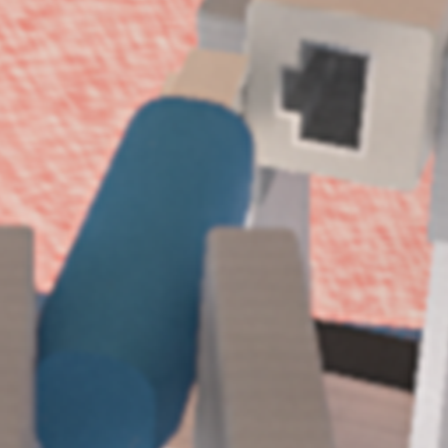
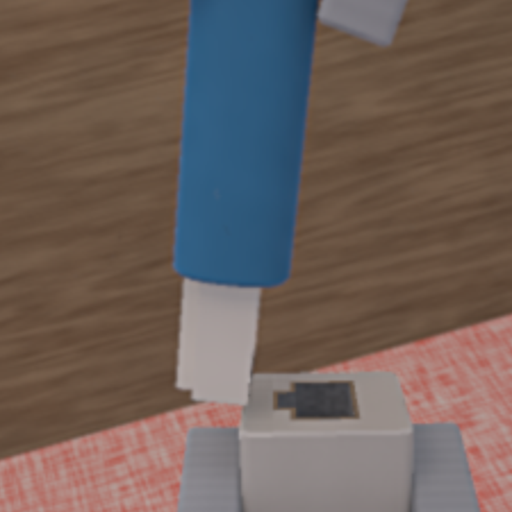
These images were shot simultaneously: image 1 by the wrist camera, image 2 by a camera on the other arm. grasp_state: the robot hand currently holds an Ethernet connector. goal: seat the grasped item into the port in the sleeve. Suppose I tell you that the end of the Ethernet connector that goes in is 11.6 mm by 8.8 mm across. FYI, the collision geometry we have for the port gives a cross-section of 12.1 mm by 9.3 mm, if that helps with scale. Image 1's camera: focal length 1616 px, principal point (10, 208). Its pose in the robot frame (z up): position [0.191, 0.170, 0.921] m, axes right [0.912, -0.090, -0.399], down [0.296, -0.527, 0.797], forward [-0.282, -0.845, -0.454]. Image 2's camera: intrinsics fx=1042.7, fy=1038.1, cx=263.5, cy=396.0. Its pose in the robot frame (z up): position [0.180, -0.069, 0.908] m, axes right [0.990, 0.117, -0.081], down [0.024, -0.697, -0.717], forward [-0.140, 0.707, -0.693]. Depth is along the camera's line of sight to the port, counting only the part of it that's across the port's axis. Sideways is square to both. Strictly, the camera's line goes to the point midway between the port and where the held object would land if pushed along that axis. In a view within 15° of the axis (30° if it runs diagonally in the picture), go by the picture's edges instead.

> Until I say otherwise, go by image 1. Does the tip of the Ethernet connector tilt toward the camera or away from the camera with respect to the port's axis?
Away
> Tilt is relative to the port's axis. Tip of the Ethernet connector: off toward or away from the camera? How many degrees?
Away, 3°
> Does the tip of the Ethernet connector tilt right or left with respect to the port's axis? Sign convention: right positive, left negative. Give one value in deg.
-6
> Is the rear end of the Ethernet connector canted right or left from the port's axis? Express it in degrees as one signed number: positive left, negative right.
-6
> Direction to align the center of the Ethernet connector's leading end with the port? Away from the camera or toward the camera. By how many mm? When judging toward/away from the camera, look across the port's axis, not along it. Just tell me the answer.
Toward, 5.7 mm
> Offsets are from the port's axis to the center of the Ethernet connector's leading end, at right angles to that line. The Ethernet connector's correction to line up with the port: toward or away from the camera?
Toward
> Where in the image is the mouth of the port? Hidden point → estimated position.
(332, 98)
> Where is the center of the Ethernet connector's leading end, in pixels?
(216, 96)
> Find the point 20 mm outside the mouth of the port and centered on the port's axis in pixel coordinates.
(282, 193)
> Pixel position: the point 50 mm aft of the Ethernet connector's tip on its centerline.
(108, 377)
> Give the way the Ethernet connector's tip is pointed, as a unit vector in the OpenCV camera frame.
[0.29, -0.54, 0.79]
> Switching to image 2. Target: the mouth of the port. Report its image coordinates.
(323, 399)
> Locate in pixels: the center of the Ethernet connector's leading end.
(223, 386)
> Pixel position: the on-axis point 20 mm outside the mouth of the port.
(322, 242)
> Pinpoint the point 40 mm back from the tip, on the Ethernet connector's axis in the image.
(252, 48)
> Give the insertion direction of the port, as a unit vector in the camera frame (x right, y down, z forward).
[0.03, 0.93, 0.36]
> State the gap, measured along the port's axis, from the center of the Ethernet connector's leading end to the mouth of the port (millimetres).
2.3 mm
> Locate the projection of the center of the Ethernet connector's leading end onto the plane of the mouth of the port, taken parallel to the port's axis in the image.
(224, 404)
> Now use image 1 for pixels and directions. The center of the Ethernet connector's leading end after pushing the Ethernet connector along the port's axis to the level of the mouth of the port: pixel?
(223, 86)
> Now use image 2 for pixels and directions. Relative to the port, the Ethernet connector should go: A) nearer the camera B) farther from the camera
B
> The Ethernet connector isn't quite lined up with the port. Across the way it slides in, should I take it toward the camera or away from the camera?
away
